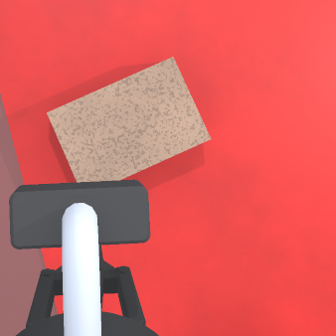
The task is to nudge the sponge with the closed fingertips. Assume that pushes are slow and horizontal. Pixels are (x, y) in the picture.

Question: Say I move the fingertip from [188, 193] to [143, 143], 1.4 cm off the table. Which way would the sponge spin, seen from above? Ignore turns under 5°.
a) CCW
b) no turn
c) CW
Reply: b
